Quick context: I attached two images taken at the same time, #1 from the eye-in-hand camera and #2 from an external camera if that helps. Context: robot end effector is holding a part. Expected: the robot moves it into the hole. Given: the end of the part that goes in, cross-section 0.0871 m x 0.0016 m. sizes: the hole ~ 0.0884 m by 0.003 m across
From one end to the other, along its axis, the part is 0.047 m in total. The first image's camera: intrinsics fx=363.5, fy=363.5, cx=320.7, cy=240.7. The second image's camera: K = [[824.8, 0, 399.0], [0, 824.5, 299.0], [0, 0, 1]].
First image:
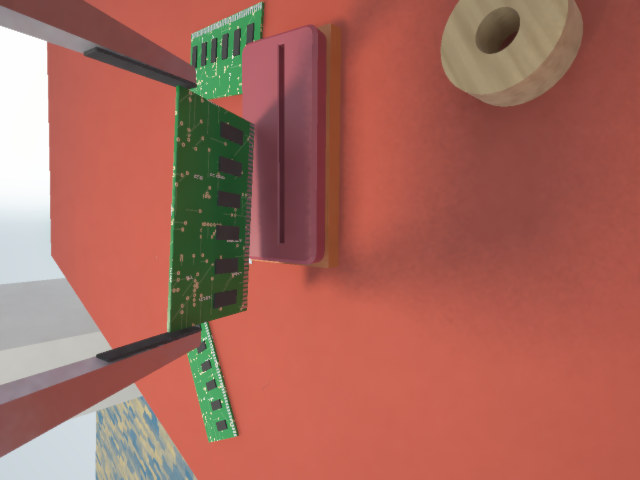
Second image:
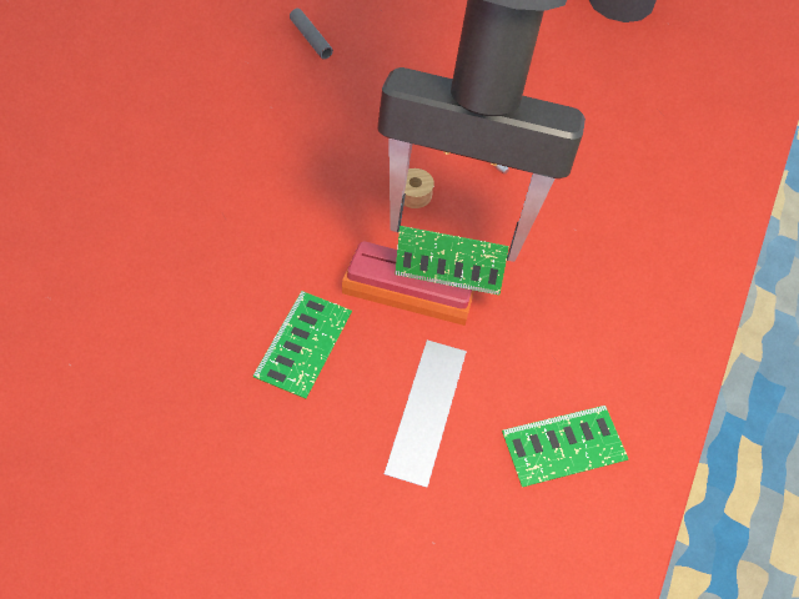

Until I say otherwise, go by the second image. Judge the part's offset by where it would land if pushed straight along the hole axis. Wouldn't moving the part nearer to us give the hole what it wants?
No

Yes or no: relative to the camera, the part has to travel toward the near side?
No

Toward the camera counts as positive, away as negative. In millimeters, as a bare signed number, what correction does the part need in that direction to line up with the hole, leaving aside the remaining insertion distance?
-18

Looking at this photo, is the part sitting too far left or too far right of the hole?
It's sitting too far right.

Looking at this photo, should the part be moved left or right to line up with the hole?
It should be moved left.

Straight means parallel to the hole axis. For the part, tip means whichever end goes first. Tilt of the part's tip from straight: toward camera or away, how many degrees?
Toward, 8°

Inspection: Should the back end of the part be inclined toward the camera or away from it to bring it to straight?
The back end should be inclined 8° toward the camera.

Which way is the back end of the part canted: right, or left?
It's canted left.
